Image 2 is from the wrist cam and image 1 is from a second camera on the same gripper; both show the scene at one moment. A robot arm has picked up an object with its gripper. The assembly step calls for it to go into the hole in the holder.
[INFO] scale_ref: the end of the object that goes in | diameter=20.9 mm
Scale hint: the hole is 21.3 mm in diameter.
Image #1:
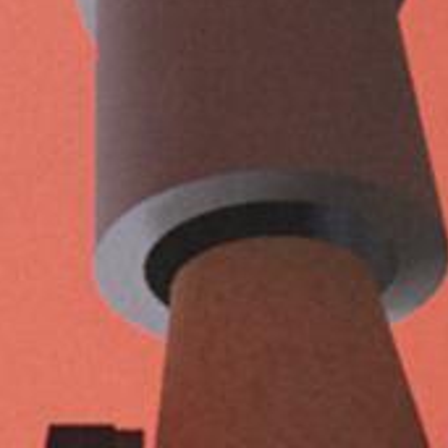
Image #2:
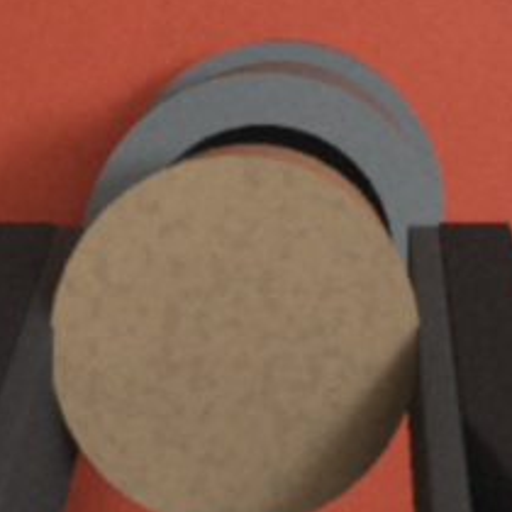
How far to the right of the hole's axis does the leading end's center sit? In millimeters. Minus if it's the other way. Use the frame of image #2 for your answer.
0.0
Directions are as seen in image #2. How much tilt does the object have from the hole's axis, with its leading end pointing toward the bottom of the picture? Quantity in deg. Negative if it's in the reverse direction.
0
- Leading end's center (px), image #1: [272, 289]
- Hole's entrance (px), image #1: [270, 270]
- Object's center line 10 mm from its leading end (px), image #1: [285, 412]
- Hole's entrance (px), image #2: [262, 255]
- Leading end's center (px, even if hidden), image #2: [261, 259]
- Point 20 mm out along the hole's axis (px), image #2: [246, 304]
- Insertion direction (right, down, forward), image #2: [0.00, 0.06, 1.00]
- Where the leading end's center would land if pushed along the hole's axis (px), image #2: [262, 255]
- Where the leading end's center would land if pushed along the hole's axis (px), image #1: [270, 270]
